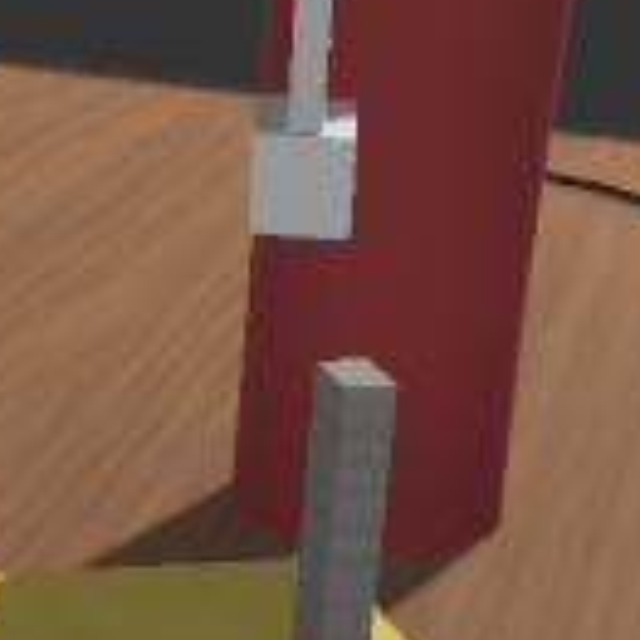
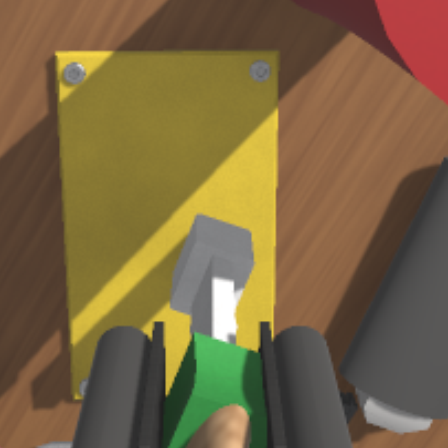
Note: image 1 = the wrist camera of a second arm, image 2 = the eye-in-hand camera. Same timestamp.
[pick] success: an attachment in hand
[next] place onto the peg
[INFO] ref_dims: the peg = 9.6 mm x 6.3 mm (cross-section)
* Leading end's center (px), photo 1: (299, 216)
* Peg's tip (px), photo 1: (356, 373)
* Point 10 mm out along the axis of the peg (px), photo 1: (365, 287)
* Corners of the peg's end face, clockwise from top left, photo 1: (316, 360), (367, 359), (397, 385), (345, 386)
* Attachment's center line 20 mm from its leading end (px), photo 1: (310, 52)
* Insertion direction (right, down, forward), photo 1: [-0.08, 0.92, 0.39]
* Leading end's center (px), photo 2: (211, 252)
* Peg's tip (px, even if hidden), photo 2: (206, 332)
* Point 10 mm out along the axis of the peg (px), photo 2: (208, 356)
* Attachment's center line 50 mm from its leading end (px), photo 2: (211, 431)
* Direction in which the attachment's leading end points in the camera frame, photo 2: [0.00, -0.29, 0.96]
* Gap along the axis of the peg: 11.7 mm
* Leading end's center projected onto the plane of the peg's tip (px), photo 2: (209, 230)
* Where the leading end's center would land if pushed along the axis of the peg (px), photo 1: (291, 309)

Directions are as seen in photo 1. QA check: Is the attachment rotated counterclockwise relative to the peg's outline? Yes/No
No

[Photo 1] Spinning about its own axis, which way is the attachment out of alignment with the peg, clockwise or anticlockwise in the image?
It's out clockwise.

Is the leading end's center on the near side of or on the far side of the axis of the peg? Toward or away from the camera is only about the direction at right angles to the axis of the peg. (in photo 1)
Far side

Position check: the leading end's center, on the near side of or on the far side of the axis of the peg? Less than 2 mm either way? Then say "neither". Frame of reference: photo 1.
Far side

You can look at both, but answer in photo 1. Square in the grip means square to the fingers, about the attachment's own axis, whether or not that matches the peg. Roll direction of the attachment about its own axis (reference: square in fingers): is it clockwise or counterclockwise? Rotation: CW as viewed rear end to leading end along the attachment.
Clockwise

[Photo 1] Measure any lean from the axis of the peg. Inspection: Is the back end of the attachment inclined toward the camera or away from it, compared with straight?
The back end is inclined 5° toward the camera.

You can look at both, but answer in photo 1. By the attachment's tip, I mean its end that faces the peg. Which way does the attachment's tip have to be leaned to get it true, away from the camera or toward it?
Toward

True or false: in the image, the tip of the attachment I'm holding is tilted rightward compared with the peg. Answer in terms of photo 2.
True

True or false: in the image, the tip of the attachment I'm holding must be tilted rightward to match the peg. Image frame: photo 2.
False
